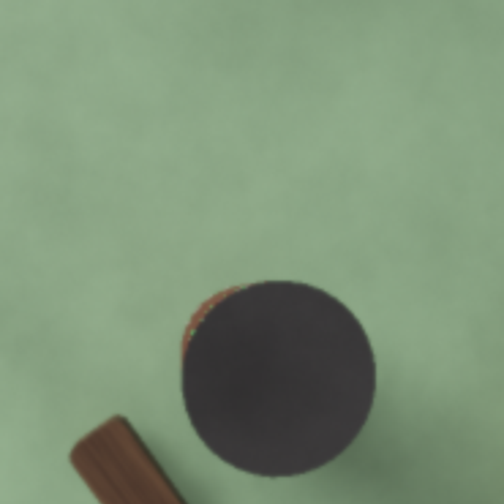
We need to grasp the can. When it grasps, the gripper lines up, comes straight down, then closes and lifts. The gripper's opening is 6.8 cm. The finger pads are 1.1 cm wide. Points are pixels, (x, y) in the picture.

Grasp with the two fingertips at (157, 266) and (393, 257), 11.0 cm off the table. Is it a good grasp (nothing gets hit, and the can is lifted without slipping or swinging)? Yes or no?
No
